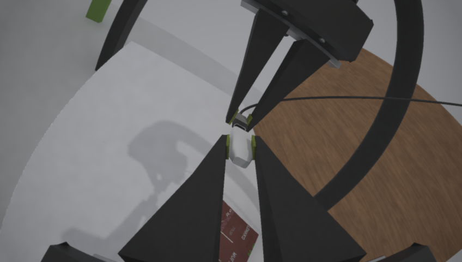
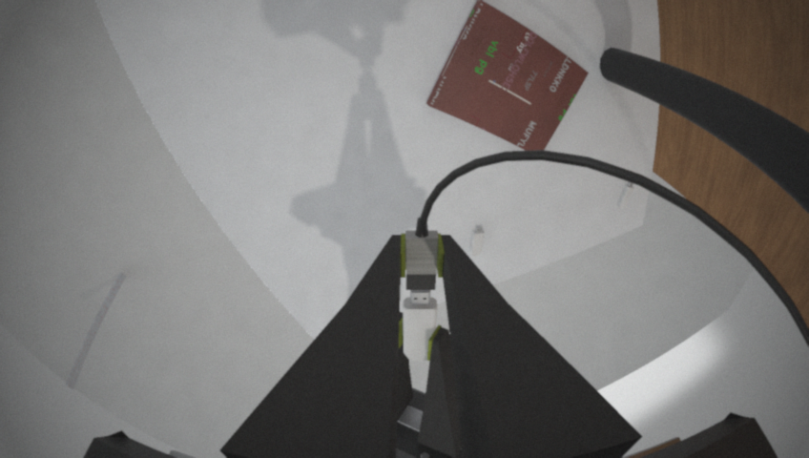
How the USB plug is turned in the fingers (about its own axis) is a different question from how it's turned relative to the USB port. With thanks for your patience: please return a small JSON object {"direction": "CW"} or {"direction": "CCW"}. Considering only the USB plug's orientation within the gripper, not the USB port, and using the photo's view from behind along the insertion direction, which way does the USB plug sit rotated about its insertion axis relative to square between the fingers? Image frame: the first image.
{"direction": "CW"}
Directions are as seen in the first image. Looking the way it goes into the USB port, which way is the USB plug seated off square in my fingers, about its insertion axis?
Clockwise
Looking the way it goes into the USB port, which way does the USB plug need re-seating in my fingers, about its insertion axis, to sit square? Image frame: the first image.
Counterclockwise
